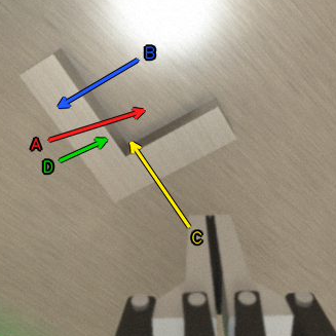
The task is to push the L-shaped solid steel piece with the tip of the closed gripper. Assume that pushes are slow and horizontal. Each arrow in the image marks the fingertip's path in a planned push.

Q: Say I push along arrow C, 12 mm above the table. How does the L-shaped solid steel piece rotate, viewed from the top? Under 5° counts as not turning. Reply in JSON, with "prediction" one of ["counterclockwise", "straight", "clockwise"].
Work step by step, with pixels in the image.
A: The push goes from (188, 226) to (131, 143).
In the image, it goes mostly up.
The center of mass is at (126, 134).
The push's line passes through the center of mass.
Pushing up, through the center of mass, slides it with almost no turn.
Answer: {"prediction": "straight"}
